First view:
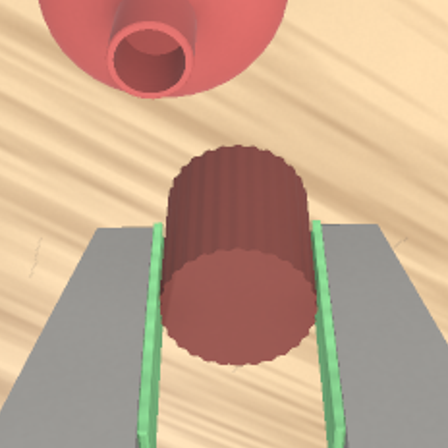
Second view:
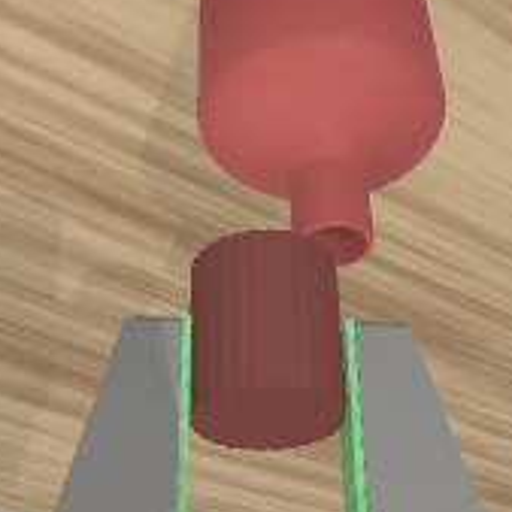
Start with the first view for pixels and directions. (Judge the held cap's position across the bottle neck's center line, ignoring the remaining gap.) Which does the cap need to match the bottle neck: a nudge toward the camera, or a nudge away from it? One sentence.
It needs a nudge toward the camera.

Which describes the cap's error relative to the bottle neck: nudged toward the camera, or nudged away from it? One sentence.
It's nudged away from the camera.

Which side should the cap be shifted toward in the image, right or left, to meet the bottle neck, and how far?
Left, 11.4 mm

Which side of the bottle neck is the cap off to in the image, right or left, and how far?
Right, 11.4 mm

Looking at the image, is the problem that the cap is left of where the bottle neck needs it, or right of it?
It's right of it.
